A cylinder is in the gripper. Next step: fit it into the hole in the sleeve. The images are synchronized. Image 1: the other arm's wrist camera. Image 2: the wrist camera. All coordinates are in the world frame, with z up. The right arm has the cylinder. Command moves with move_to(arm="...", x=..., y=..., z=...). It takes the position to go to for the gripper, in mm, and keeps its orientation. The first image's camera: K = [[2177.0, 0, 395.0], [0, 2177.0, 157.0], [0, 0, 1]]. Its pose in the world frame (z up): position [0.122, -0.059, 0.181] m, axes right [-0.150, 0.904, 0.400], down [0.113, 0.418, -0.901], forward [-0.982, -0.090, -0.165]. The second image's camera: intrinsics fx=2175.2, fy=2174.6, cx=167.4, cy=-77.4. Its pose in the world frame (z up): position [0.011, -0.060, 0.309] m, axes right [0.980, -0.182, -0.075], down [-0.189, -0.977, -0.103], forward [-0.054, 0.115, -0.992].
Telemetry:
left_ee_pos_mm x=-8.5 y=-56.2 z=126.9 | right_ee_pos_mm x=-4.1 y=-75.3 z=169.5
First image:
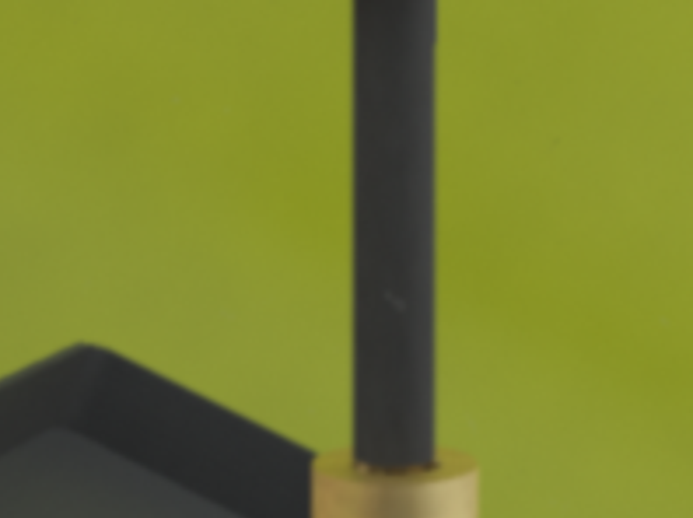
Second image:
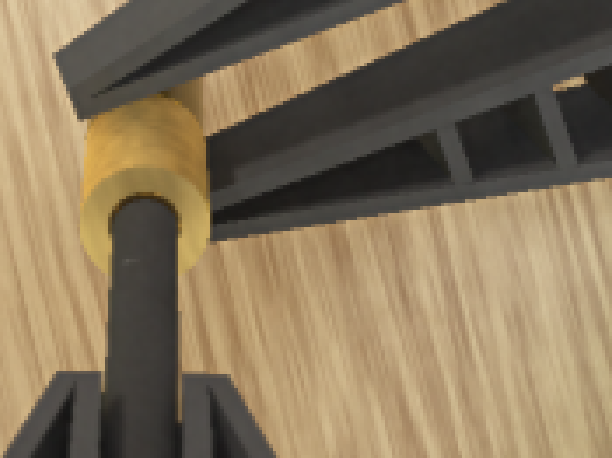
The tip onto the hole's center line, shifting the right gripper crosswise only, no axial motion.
move_to(arm="right", x=-4.1, y=-75.2, z=169.5)
